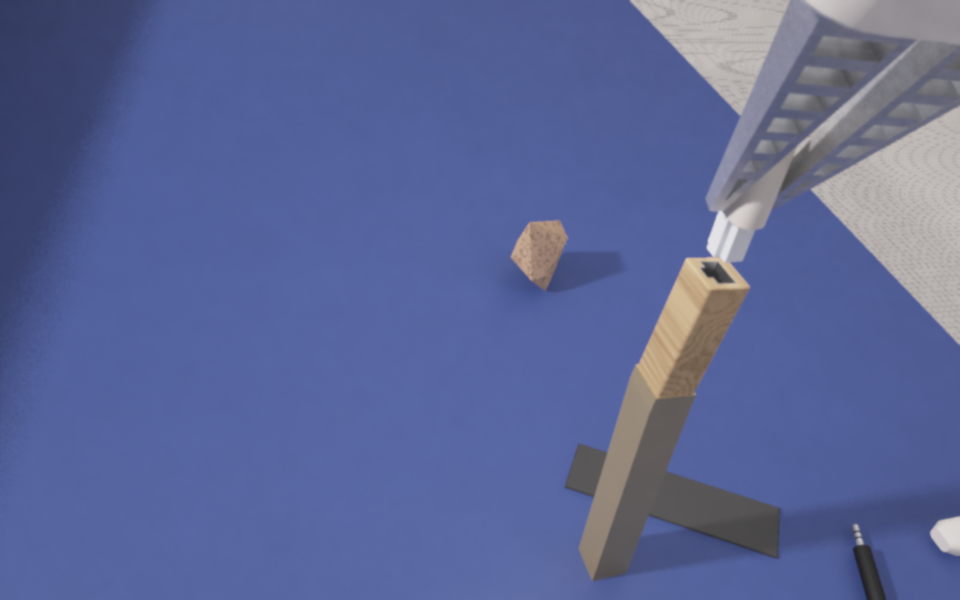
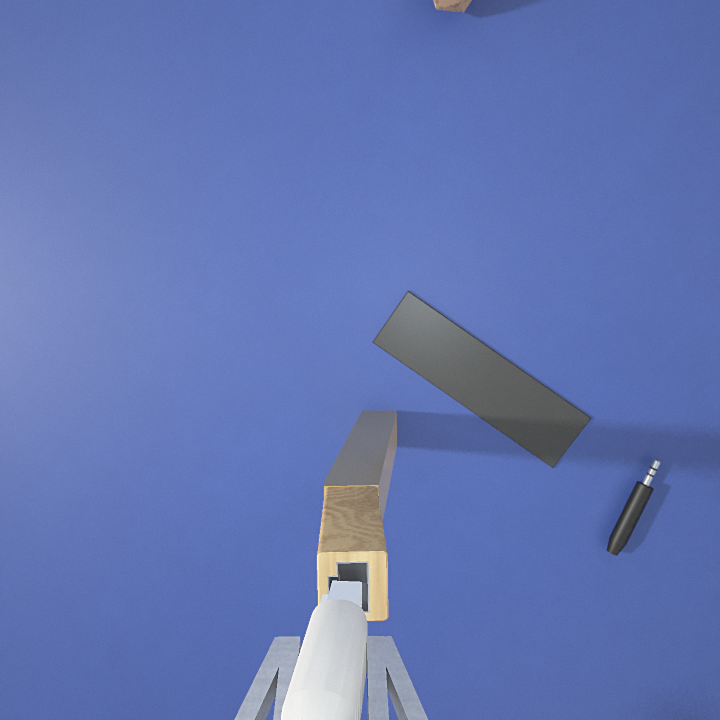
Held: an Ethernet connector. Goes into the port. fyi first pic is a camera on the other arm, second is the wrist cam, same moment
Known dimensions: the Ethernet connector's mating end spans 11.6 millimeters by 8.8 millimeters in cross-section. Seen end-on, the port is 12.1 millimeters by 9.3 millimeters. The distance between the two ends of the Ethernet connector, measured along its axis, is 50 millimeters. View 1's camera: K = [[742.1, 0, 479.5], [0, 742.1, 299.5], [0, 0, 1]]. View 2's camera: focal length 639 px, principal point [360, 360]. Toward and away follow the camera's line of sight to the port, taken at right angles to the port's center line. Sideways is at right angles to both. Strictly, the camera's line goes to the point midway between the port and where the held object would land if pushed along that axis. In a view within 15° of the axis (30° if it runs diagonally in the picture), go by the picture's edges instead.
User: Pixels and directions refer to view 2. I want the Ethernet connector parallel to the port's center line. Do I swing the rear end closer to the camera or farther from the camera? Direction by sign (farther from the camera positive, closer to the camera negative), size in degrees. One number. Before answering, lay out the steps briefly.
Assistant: If it were straight, the Ethernet connector would be seen about 27° from end-on
It's seen about 28° from end-on
Its rear end leans 28 - 27 = 1° farther from the camera, so its tip points closer to the camera
So: -1

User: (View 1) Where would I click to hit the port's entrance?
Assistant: [718, 272]

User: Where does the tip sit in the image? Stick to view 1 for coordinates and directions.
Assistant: [724, 251]

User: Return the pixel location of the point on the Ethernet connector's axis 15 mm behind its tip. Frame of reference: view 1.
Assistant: [739, 214]

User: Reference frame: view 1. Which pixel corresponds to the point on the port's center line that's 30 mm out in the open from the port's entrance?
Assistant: [754, 197]

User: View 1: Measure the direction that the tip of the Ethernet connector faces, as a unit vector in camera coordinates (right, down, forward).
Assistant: [-0.09, 0.76, 0.65]

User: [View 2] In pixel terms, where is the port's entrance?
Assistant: [352, 587]

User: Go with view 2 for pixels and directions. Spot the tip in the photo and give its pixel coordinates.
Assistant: [347, 605]

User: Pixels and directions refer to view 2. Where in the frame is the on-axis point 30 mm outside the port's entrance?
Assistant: [353, 659]

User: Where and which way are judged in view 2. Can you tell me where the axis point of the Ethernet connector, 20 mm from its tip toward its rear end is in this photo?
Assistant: [336, 656]

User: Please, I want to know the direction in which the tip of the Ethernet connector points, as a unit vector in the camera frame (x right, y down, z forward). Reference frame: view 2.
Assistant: [0.08, -0.11, 0.99]

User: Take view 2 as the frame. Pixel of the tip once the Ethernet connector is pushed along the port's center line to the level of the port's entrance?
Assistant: [347, 587]

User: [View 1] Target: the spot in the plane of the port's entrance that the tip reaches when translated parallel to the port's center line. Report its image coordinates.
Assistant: [714, 272]

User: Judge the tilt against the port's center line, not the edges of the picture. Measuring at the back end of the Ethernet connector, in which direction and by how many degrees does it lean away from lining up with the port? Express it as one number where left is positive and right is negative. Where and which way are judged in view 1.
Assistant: +4°

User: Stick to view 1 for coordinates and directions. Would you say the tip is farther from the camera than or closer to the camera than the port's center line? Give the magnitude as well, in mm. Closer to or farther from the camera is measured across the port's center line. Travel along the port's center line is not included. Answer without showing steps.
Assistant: 1.0 mm closer
